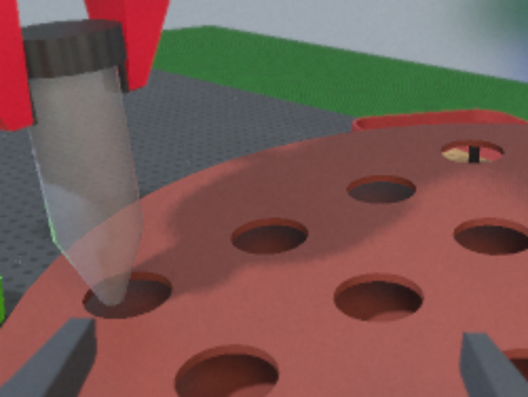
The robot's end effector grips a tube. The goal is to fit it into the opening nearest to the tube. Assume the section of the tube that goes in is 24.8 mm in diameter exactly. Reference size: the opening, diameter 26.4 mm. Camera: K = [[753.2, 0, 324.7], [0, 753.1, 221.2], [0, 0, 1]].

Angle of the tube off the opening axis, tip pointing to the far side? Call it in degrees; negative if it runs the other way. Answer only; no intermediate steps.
-3.8

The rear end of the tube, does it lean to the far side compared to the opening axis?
Yes

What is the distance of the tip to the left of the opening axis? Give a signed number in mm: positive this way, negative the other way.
4.5

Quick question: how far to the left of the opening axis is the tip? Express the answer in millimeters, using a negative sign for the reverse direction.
4.5
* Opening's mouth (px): (128, 294)
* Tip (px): (113, 300)
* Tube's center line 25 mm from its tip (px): (97, 221)
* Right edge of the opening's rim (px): (172, 285)
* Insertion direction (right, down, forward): [0.04, 0.89, 0.45]
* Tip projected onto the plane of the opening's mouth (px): (114, 304)
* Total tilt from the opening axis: 3.8 degrees
